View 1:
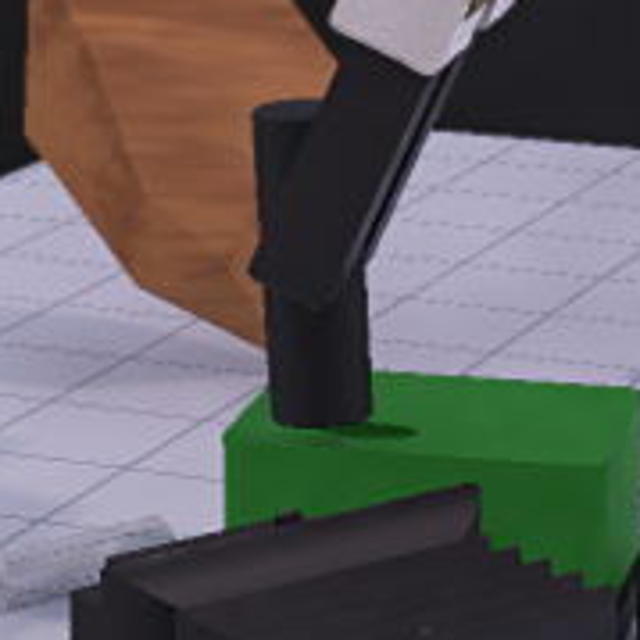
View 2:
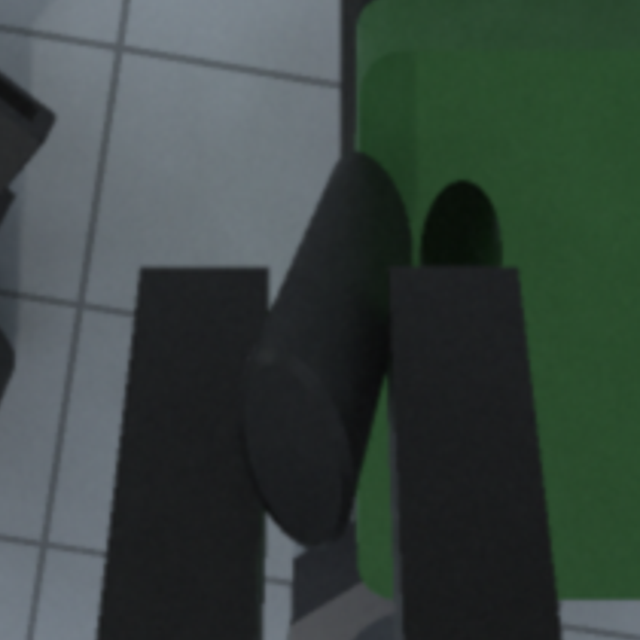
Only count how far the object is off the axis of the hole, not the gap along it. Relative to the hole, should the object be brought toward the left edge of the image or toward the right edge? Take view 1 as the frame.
It should be brought toward the right edge.

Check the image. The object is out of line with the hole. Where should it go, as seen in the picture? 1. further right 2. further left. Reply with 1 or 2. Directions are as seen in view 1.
1

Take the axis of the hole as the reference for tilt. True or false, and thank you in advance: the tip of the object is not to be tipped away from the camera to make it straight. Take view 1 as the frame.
True

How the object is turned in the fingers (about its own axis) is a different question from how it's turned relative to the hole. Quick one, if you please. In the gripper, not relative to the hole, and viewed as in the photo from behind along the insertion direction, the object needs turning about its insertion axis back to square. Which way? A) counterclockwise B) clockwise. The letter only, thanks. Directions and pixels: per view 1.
B

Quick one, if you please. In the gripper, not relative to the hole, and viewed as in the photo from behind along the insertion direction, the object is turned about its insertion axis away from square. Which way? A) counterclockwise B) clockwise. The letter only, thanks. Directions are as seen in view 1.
A

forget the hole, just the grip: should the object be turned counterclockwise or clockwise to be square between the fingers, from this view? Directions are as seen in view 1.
clockwise

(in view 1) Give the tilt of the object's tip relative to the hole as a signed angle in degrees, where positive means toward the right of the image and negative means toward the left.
+3°

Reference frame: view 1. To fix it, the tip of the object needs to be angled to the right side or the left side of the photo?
It needs to be angled to the left side.

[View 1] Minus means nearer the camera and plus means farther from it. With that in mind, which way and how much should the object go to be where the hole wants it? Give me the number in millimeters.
+6.9 mm

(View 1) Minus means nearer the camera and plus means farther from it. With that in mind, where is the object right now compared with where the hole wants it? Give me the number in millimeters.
-6.9 mm

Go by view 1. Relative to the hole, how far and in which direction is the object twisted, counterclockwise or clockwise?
It's twisted 14° counterclockwise.
